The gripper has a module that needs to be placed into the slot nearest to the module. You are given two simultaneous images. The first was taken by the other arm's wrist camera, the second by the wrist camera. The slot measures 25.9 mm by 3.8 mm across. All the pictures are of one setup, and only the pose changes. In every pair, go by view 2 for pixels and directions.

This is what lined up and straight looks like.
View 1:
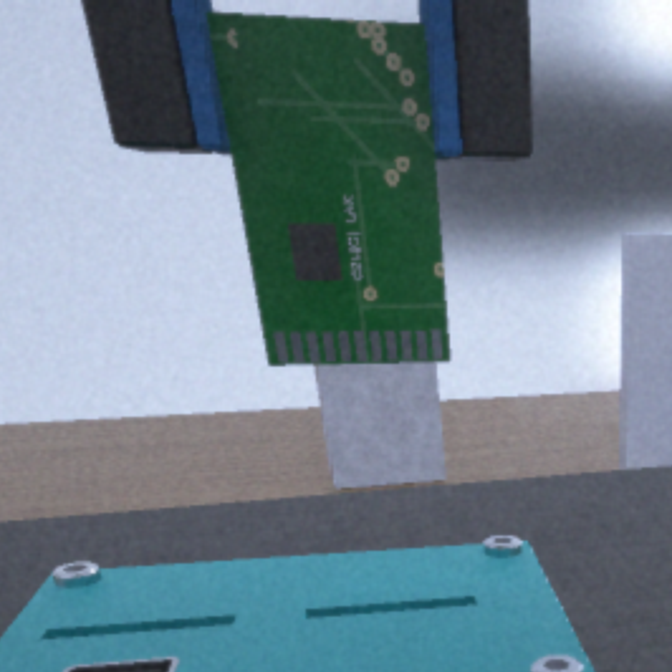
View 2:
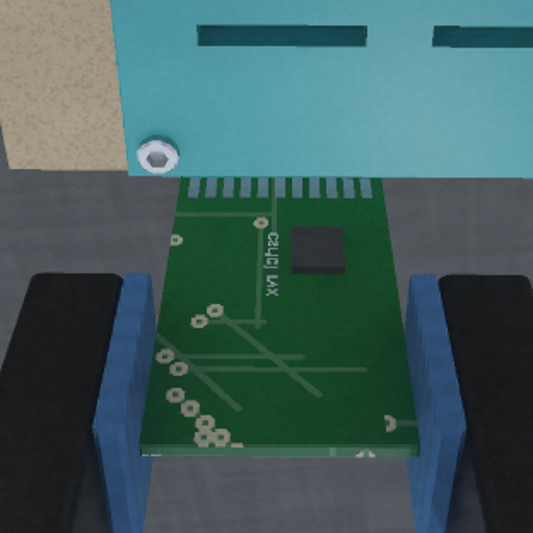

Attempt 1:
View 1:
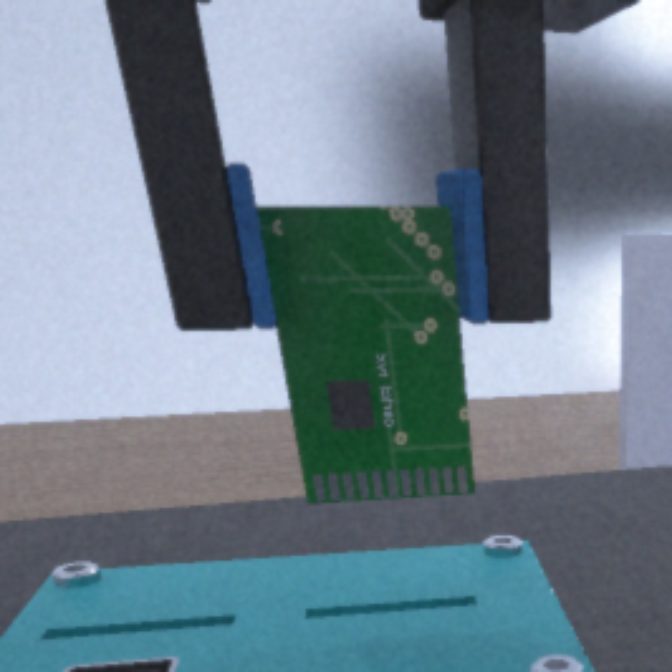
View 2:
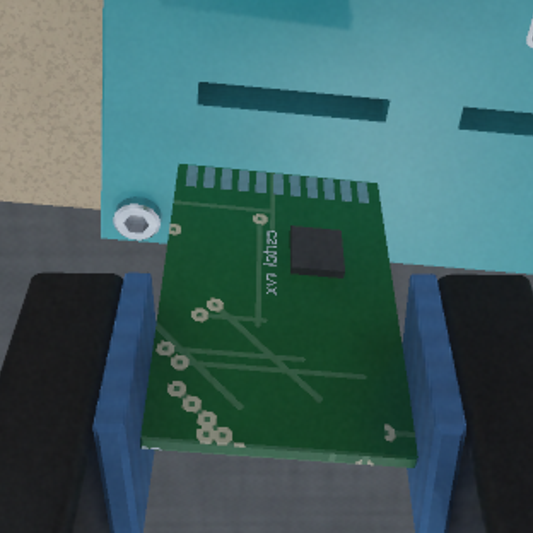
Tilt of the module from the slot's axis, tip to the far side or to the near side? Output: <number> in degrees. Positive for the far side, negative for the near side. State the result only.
-2
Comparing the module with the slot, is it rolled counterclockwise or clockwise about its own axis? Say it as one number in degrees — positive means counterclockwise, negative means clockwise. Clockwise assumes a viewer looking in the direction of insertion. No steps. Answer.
-1
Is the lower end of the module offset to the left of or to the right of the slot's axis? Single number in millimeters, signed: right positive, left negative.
-2.0
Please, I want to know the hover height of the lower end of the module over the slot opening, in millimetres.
16.8

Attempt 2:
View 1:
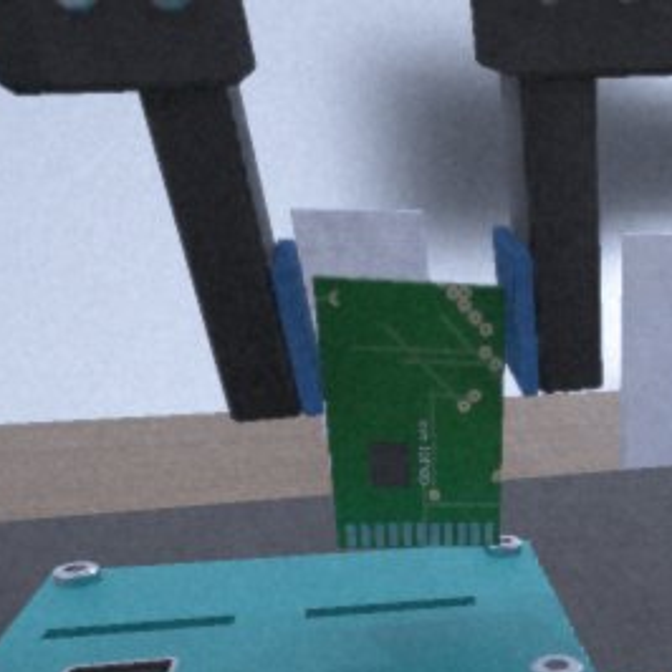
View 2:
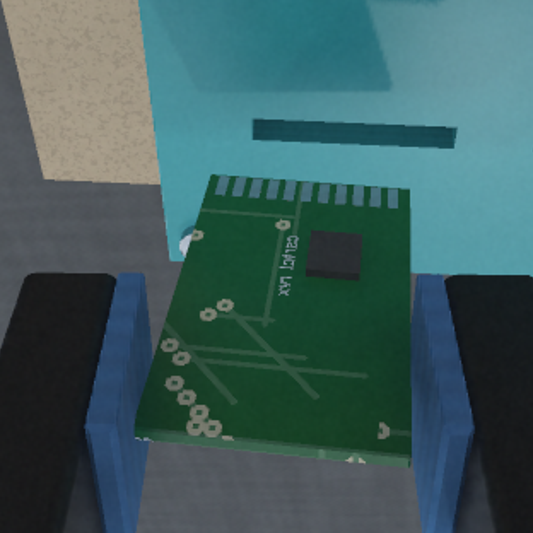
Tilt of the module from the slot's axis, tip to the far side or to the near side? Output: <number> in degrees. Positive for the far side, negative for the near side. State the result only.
+9
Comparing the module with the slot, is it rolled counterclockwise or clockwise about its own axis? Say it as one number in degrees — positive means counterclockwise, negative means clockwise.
+1
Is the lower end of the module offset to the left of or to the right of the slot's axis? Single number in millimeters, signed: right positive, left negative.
-5.2
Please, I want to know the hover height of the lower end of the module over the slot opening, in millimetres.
9.4
